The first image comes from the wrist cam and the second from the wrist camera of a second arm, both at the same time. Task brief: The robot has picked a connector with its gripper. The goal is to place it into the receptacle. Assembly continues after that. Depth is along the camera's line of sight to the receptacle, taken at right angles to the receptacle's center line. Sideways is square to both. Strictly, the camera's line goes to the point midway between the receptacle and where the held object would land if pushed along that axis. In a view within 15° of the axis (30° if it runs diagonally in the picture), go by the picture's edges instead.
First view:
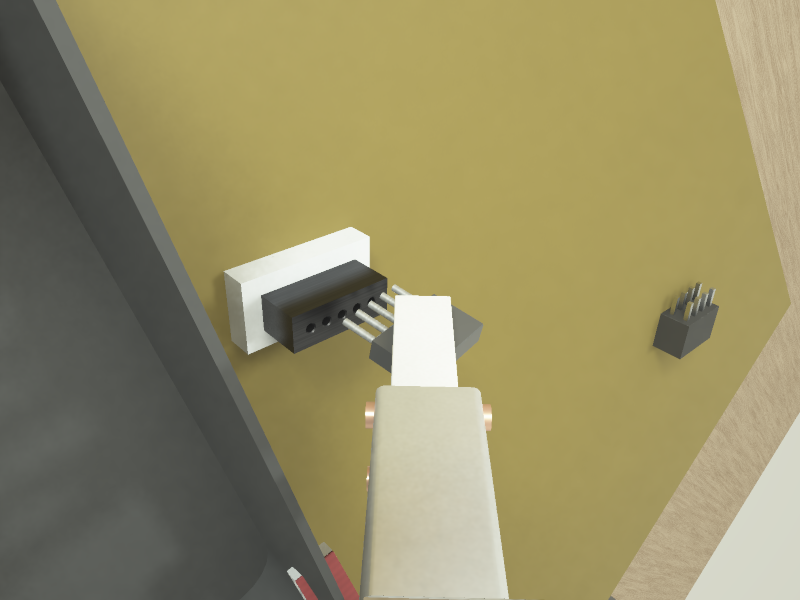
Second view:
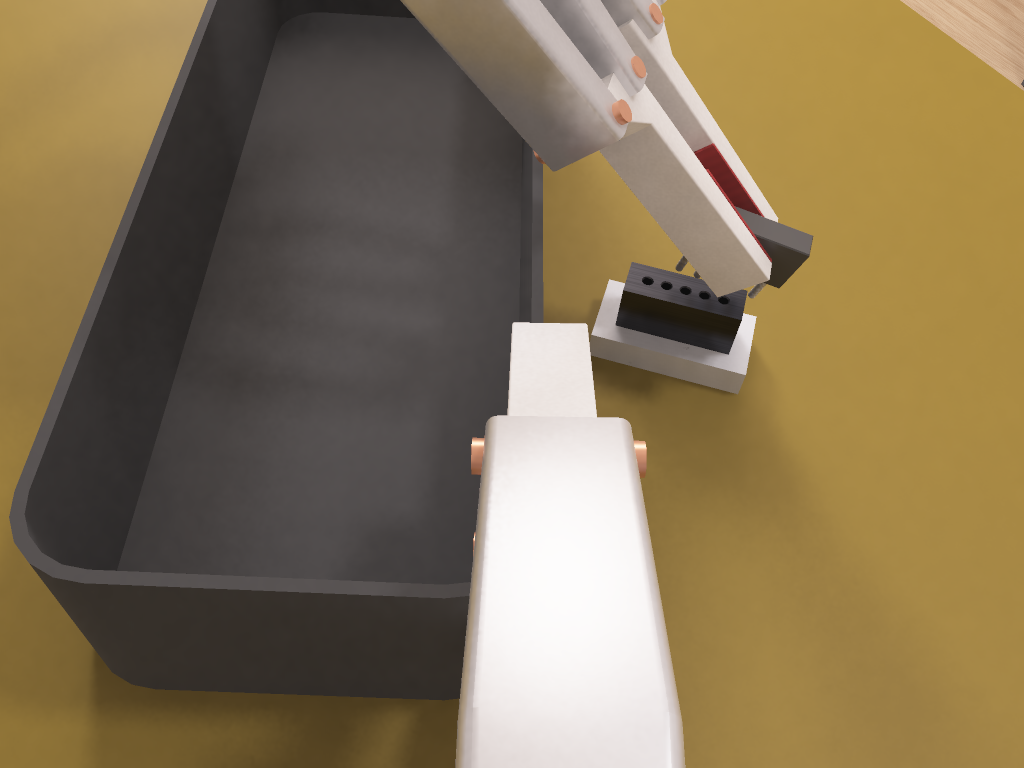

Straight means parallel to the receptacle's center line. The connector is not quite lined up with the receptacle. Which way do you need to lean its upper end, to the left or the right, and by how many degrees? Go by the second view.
To the left, 12°
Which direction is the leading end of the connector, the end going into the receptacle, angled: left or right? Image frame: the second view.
left
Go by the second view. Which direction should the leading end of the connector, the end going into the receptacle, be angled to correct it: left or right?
right
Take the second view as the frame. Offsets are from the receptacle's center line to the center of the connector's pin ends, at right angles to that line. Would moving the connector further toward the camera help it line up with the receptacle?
Yes
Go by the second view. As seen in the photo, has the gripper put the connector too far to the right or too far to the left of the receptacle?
It has put it too far to the right.
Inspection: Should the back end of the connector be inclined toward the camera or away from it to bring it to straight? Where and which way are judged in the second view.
The back end should be inclined 11° away from the camera.
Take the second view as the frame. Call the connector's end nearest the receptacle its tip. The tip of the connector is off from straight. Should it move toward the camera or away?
toward
